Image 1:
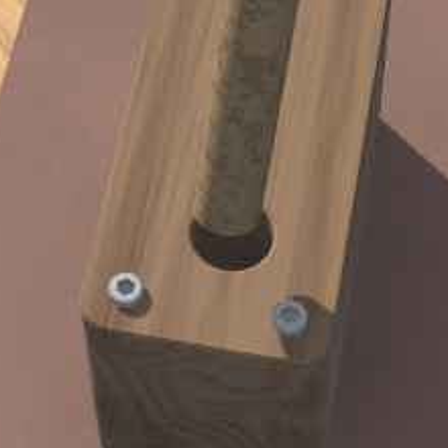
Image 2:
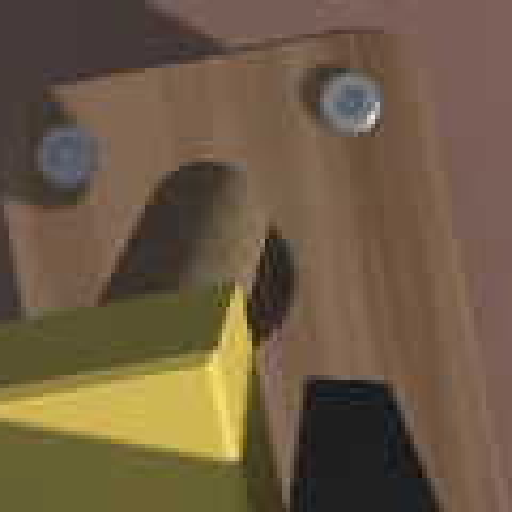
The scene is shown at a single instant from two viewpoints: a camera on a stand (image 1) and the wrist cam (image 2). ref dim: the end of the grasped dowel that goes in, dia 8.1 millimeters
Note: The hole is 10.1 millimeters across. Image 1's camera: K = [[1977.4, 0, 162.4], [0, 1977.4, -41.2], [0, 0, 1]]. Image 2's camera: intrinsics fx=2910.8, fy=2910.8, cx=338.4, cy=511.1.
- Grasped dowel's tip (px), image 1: [226, 212]
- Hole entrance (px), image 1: [233, 233]
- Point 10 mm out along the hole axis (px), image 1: [232, 191]
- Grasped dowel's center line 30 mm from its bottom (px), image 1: [260, 8]
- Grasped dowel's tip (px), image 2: [206, 221]
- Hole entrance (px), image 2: [218, 278]
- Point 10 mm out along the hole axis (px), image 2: [207, 257]
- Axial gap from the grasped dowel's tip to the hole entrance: 9.2 mm
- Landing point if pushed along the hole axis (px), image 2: [216, 243]
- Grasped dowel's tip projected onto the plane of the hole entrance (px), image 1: [227, 250]
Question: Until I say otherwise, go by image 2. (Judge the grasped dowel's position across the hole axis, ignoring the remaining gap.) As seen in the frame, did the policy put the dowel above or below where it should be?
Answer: Above
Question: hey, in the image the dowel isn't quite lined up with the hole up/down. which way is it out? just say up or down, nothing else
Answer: up
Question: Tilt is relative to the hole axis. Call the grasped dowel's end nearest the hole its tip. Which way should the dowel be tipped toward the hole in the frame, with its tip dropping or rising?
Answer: dropping
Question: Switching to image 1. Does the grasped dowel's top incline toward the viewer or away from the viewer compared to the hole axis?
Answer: Away
